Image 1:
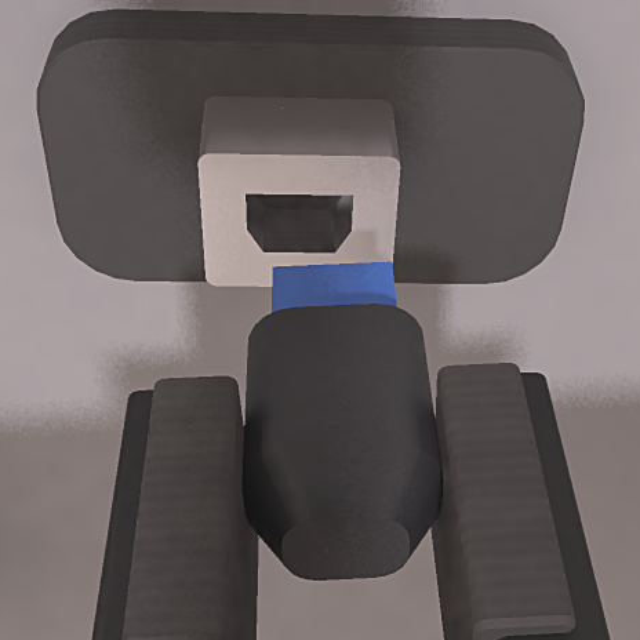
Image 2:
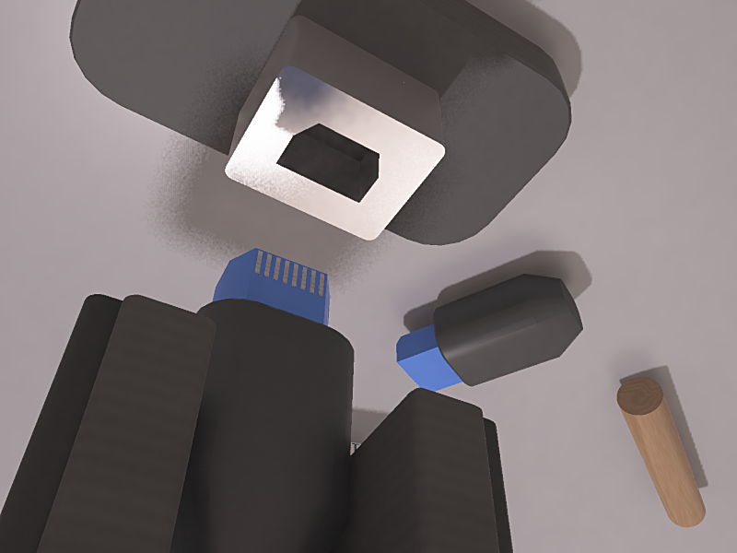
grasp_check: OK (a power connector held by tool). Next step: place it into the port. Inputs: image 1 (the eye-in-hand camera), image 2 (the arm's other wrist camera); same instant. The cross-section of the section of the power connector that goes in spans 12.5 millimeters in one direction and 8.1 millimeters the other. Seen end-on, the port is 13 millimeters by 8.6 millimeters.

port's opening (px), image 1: (299, 224)
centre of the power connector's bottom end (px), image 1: (333, 293)
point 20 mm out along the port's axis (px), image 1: (300, 328)
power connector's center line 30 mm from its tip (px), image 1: (343, 503)
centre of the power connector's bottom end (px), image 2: (278, 281)
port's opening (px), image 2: (333, 161)
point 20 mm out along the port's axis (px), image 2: (325, 265)
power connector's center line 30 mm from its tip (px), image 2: (243, 526)
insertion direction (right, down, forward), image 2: [0.01, -0.70, 0.71]
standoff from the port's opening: 20.1 mm
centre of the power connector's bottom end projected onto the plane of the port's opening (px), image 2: (293, 177)
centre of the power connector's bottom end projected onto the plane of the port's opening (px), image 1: (328, 189)
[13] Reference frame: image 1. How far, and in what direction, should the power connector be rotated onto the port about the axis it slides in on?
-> 4 degrees clockwise
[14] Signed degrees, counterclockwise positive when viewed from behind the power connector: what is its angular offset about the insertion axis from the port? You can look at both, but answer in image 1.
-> +4
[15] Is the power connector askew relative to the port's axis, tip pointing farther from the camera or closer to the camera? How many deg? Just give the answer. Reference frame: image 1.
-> farther, 1°
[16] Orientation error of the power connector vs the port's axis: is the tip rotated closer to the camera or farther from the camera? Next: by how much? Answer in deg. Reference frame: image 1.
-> farther, 1°
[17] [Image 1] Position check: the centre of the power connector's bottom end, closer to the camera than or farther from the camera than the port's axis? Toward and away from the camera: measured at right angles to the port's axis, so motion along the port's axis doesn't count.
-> closer
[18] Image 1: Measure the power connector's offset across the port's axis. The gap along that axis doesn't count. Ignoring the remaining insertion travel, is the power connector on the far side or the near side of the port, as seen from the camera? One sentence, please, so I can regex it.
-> It is on the near side.
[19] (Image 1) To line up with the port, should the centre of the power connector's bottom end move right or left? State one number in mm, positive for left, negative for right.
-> 3.7
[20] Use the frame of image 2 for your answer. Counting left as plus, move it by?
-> -5.2 mm
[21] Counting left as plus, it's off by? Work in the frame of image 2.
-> 5.2 mm
